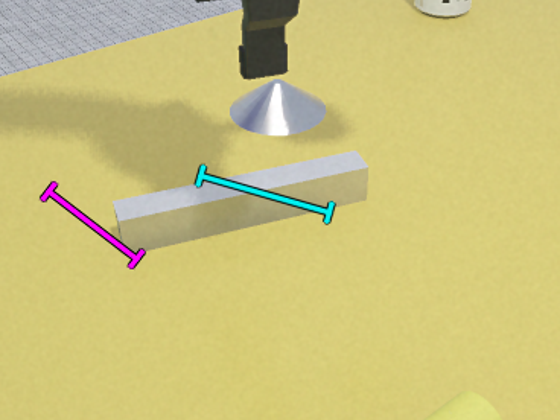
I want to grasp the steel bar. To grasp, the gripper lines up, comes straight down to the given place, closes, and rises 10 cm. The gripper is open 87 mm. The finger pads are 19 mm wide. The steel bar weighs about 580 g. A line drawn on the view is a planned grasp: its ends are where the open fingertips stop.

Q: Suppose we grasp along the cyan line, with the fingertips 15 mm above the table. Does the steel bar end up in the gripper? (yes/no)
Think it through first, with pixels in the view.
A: Open fingertips: (200, 175) and (329, 212)
Way in: clear.
The fingers overlap it by 11 mm from their tips.
Width at the pads: 42 mm
Once gripped, the pads press on it head-on.
Weight: about 580 g
Center of mass: (246, 200), 12 mm horizontally from the middle of where it's gripped
The pads can hold that.
Answer: yes
